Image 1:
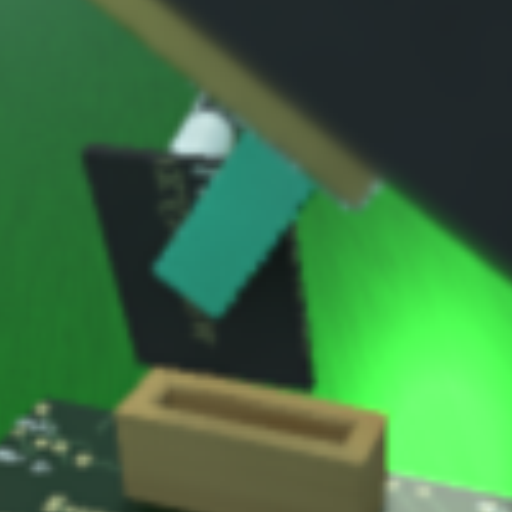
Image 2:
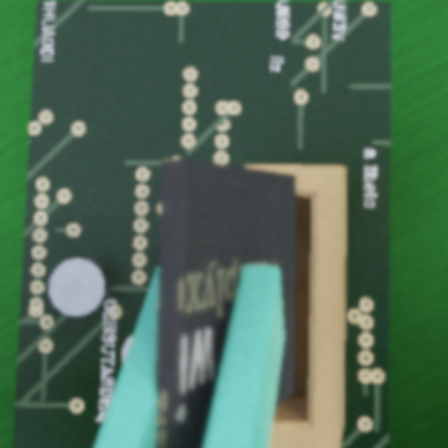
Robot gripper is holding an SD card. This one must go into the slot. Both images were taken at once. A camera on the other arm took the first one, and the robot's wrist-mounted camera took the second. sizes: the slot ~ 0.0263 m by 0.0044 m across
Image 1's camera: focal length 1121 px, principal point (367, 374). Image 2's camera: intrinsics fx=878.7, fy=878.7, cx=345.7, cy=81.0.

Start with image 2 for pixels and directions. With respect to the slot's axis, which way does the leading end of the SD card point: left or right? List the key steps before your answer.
Leading end at (286, 281)
30 mm back along its center line: (178, 310)
If it were straight, that would be at (246, 324)
The difference has a component of 68.7 px left
At about 12.53 px/mm, that's 68.7 / 12.53 = 5.5 mm
Its rear end leans asin(5.5 / 30) = 11° that way, so its leading end points right
Answer: right

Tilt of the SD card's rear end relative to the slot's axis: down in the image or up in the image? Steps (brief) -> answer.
Leading end at (286, 281)
30 mm back along its center line: (178, 310)
If it were straight, that would be at (246, 324)
The difference has a component of 12.5 px up in the image
At about 12.92 px/mm, that's 12.5 / 12.92 = 1.0 mm
Its rear end leans asin(1.0 / 30) = 2° that way, so its leading end points down in the image
Answer: up

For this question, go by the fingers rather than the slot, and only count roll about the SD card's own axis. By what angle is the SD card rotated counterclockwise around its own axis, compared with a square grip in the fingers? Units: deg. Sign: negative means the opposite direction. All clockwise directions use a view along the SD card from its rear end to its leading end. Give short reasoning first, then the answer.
Across its leading end, its midline runs from (284, 392) to (287, 174)
Square in the fingers, that would run from (285, 392) to (287, 174)
So it's rolled about 0°
Answer: 0

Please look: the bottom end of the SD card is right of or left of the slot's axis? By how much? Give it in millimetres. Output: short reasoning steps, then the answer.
Leading end at (286, 281), slot at (291, 308)
Gap along the axis ≈ 5.0 mm
Pushed straight in, it lands at (290, 277)
Its miss has a component of 0.6 px left
Scale that way ≈ 8.44 px/mm
Offset = 0.6 / 8.44 = 0.1 mm
Answer: left, 0.1 mm

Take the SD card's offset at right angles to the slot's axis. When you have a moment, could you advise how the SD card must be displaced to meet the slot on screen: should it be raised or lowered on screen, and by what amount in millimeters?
Lowered, 3.6 mm

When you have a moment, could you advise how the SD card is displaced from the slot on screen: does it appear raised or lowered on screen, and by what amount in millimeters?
Raised, 3.6 mm

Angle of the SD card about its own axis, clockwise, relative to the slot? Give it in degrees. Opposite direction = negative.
-1
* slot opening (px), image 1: (253, 412)
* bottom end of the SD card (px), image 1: (225, 375)
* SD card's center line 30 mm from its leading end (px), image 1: (184, 172)
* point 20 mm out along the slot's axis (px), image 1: (247, 274)
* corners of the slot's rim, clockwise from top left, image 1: (168, 385), (355, 422), (343, 441), (153, 402)
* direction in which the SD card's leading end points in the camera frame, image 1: [0.07, 0.74, 0.67]
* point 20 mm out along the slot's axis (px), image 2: (270, 338)
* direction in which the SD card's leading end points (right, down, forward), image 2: [0.22, 0.14, 0.96]
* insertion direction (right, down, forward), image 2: [0.04, 0.11, 0.99]
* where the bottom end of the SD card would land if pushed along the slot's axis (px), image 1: (227, 407)

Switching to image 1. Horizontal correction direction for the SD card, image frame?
right

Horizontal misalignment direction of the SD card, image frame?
left
